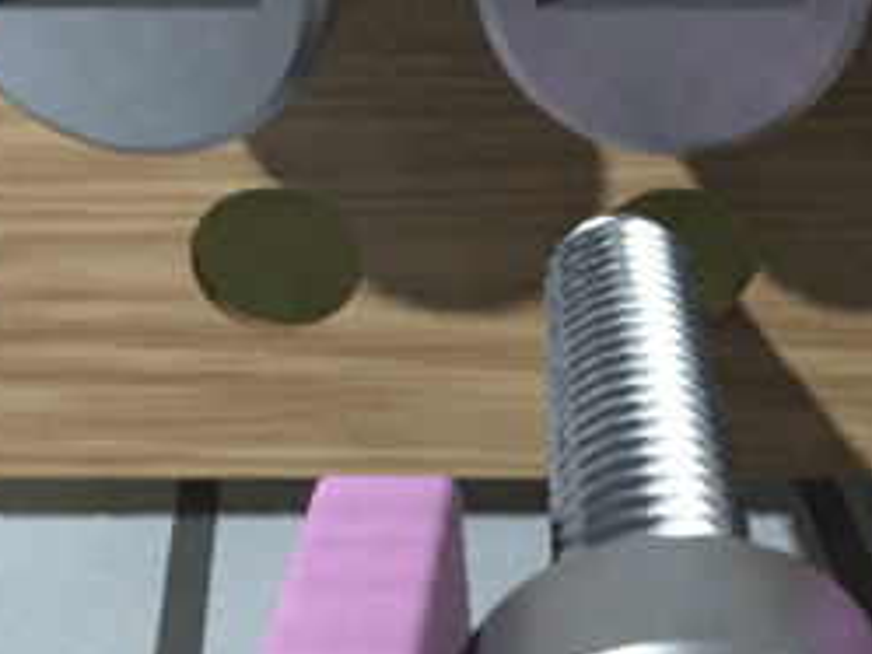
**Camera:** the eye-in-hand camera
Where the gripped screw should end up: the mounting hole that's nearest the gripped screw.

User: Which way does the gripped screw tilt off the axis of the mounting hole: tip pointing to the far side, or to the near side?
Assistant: far side
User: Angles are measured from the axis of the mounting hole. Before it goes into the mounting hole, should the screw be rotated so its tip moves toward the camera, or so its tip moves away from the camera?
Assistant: It should be rotated so its tip moves toward the camera.
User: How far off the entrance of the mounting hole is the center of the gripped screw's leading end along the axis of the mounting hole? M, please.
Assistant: 0.0016 m
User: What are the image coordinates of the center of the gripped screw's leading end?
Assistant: (621, 278)
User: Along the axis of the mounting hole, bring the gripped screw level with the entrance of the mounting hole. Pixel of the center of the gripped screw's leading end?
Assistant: (622, 268)
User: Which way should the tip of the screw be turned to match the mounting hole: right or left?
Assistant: Right
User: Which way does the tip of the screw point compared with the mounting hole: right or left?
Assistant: Left
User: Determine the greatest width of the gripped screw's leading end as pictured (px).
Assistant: 149
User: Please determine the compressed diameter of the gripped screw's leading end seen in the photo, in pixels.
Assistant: 130
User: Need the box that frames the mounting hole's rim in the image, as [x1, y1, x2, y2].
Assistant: [590, 188, 759, 335]
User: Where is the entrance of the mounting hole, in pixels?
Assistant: (674, 263)
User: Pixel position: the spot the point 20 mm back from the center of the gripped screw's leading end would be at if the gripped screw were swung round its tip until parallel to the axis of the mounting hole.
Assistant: (612, 428)
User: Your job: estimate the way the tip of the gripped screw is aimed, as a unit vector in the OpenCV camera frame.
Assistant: [-0.08, -0.46, 0.89]
